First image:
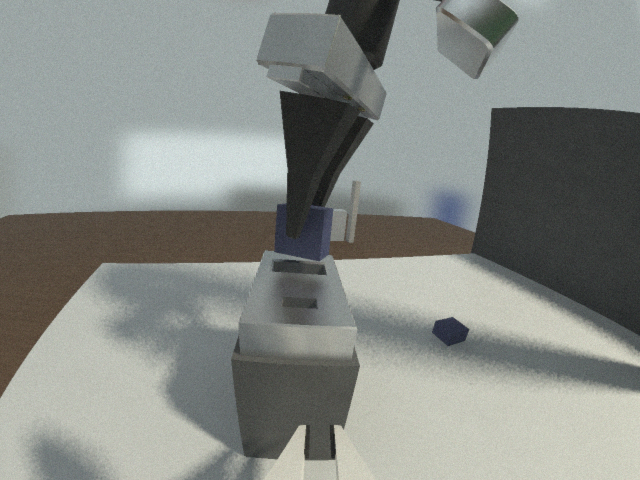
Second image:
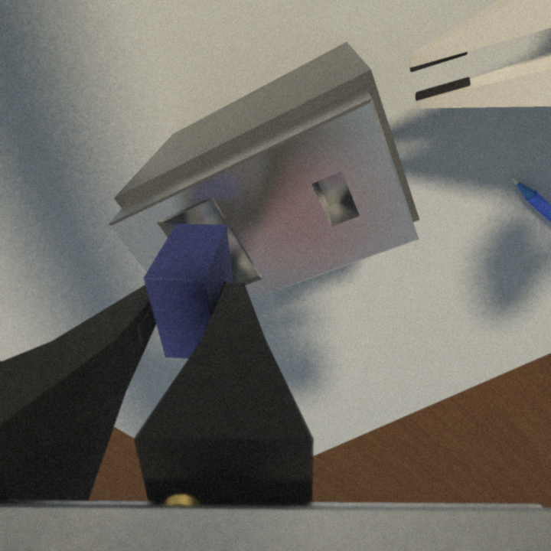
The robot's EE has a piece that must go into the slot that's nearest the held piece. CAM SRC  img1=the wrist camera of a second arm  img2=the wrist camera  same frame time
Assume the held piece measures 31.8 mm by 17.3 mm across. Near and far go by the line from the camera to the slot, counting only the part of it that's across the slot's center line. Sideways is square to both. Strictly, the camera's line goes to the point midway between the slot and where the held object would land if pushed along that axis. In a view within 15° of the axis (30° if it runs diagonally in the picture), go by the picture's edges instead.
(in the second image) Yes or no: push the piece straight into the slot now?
No. Roll the piece 25 degrees counterclockwise, as seen from its back end. Then push it straight in.

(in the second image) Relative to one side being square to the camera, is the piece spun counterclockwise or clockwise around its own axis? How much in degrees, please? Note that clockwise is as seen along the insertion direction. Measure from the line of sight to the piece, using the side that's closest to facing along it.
25 degrees counterclockwise
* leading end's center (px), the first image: (301,253)
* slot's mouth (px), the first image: (299,266)
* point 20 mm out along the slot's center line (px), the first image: (301,237)
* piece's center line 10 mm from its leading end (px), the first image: (302,239)
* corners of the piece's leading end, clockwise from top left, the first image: (274,252), (286,246), (328,255), (319,261)
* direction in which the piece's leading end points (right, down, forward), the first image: [-0.09, 0.97, 0.23]
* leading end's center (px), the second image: (207,263)
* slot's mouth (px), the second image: (211,251)
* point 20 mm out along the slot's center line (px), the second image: (200,282)
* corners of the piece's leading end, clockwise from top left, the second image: (176,223), (226,224), (235,298), (190,296)
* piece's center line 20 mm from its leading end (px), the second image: (193,298)
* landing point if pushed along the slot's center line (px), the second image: (212,249)
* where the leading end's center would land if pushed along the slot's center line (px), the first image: (300,267)
